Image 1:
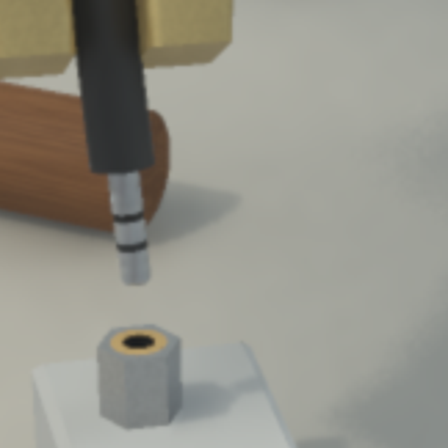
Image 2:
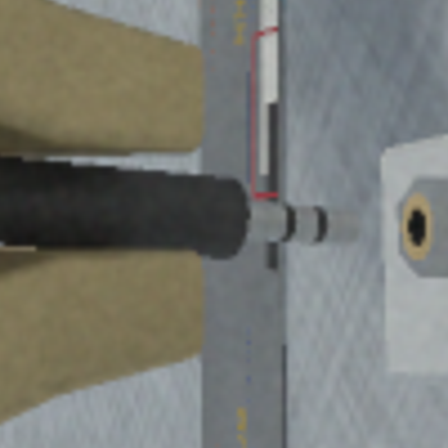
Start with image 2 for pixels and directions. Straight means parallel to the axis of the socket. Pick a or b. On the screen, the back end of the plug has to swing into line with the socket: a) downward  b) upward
a

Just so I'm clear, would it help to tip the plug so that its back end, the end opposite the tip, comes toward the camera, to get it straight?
No

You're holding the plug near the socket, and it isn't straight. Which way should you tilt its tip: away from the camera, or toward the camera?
toward

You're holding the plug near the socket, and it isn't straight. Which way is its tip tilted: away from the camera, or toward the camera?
away
